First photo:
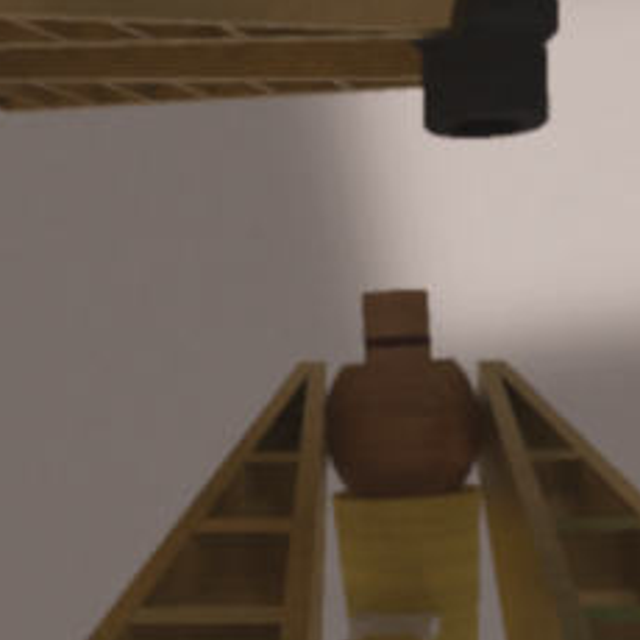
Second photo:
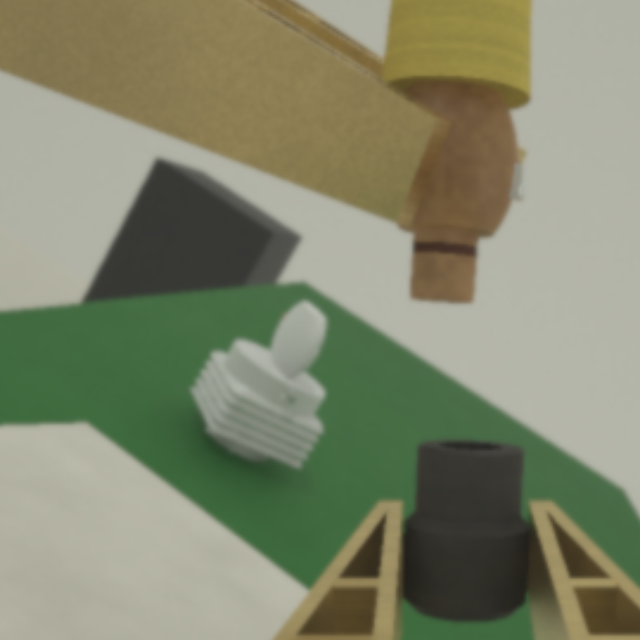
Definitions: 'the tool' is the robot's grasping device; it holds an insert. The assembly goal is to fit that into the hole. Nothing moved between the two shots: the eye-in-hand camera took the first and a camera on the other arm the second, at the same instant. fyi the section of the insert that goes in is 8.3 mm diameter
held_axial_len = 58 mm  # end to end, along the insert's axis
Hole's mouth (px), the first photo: (486, 127)
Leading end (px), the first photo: (394, 291)
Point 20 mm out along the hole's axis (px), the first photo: (491, 289)
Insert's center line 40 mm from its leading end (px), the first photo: (412, 612)
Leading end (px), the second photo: (441, 301)
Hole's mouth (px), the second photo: (470, 445)
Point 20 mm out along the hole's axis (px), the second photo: (477, 302)
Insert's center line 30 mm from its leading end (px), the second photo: (458, 51)
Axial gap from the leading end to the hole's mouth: 20 mm
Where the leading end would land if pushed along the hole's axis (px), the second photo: (435, 454)
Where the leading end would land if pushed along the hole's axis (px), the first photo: (389, 131)

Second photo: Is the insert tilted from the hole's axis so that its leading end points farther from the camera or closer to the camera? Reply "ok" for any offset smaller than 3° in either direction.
ok

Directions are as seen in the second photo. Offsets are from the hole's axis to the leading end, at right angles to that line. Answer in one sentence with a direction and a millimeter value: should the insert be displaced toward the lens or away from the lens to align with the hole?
It should be displaced 11 mm away from the lens.

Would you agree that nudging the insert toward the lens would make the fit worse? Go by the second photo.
Yes
